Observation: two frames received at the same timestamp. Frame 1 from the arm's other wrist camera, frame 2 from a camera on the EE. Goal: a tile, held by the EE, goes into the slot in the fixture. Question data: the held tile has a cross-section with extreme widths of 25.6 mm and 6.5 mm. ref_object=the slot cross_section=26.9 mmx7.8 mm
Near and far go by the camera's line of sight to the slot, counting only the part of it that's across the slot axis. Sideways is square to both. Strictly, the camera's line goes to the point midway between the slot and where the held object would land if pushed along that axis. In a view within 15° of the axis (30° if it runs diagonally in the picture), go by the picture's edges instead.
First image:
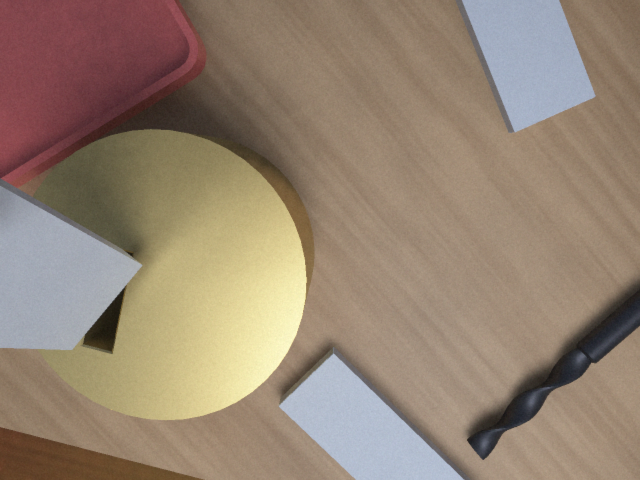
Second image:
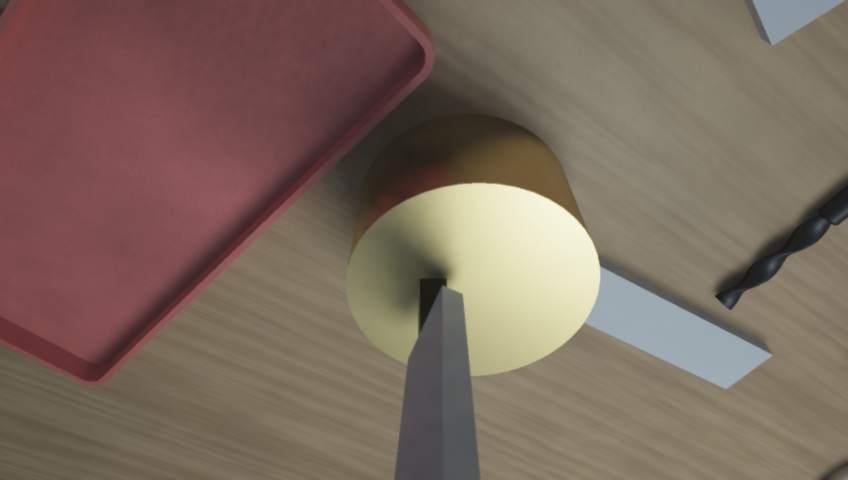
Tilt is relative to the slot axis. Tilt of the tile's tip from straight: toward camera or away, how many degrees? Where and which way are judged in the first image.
Away, 13°
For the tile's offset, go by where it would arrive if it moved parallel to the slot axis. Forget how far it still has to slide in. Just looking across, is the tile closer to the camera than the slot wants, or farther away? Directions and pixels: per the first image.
closer
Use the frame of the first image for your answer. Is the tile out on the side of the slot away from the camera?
No
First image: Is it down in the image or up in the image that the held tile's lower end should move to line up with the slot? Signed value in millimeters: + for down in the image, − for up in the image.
1.3
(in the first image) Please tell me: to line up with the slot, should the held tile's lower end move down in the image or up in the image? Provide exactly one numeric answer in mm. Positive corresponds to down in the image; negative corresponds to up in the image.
1.3
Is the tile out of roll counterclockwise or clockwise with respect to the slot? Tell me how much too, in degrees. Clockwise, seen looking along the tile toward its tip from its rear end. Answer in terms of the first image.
23 deg clockwise
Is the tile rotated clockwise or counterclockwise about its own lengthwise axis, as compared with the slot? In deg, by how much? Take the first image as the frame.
23 deg clockwise
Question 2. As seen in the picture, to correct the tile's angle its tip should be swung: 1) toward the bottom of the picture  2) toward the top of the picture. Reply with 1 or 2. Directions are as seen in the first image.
2
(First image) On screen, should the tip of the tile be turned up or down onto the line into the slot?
up
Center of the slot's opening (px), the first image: [106, 299]
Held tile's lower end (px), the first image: [97, 298]
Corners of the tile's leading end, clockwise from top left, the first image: [122, 249], [142, 265], [72, 350], [51, 333]
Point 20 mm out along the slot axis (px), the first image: [71, 321]
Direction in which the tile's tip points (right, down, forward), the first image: [-0.02, 0.20, 0.98]
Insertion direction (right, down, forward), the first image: [0.04, -0.14, 0.99]
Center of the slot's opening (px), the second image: [431, 313]
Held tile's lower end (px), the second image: [434, 326]
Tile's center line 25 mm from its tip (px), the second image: [433, 369]
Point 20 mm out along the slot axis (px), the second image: [432, 362]
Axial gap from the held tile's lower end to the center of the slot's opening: 8.4 mm
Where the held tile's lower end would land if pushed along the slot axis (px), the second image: [434, 306]
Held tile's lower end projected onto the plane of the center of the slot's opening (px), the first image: [111, 291]
